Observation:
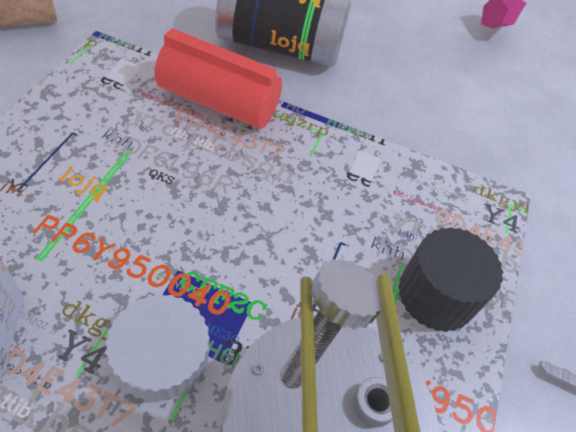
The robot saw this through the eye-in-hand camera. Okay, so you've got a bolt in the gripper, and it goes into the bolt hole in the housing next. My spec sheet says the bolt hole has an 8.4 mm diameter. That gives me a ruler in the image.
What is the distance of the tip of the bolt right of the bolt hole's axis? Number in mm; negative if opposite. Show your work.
Tip at (290, 378), bolt hole at (379, 398)
Gap along the axis ≈ 23.7 mm
Pushed straight in, it lands at (281, 401)
Its miss has a component of 98.0 px left
Scale that way ≈ 2.81 px/mm
Offset = 98.0 / 2.81 = 34.9 mm
Answer: -34.9
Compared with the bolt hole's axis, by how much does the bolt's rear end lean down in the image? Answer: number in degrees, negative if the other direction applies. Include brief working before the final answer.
Tip at (290, 378)
30 mm back along its center line: (328, 321)
If it were straight, that would be at (305, 340)
The difference has a component of 23.7 px up in the image
At about 3.47 px/mm, that's 23.7 / 3.47 = 6.8 mm
Its rear end leans asin(6.8 / 30) = 13° that way, so its tip points down in the image
Answer: -13
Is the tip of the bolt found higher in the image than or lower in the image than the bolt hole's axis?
Lower
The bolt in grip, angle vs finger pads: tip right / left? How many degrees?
Left, 24°
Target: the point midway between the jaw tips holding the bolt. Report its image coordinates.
(344, 295)
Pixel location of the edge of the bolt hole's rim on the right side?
(390, 399)
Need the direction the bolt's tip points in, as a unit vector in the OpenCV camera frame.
[-0.35, 0.72, 0.60]
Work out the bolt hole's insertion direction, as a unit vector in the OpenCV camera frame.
[-0.12, 0.59, 0.80]
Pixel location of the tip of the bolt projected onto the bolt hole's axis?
(398, 376)
